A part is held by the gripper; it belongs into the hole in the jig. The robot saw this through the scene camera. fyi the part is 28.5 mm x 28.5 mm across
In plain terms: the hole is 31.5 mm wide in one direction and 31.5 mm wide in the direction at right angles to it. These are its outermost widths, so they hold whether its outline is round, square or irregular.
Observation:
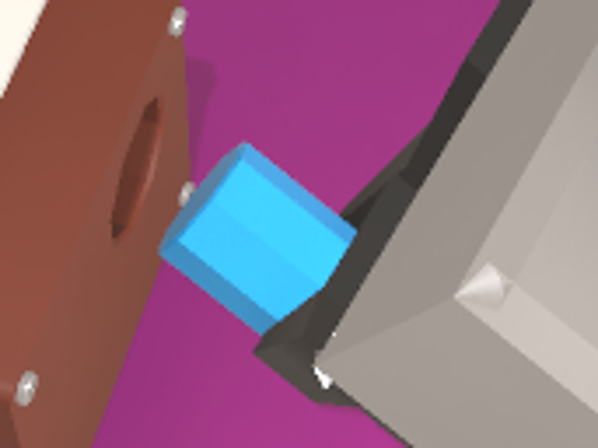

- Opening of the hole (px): [138, 169]
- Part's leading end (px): [200, 195]
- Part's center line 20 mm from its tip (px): [271, 252]
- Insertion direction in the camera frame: [-0.95, -0.24, 0.18]
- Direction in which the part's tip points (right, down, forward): [-0.78, -0.63, -0.04]
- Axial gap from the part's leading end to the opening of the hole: 15.4 mm
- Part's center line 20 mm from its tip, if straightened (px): [287, 221]
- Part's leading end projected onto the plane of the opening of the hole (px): [134, 176]
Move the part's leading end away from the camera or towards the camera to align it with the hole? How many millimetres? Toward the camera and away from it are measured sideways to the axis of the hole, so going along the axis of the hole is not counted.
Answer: Can't tell exactly from this view: somewhere between 9.0 mm towards and 8.0 mm away. I'd look again from closer, or from another side.
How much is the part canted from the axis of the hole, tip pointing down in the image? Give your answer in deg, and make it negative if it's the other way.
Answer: -22
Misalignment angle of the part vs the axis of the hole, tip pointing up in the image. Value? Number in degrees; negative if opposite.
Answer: 22
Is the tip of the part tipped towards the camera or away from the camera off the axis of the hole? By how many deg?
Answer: 17 degrees towards
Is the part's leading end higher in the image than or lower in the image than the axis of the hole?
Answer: Lower
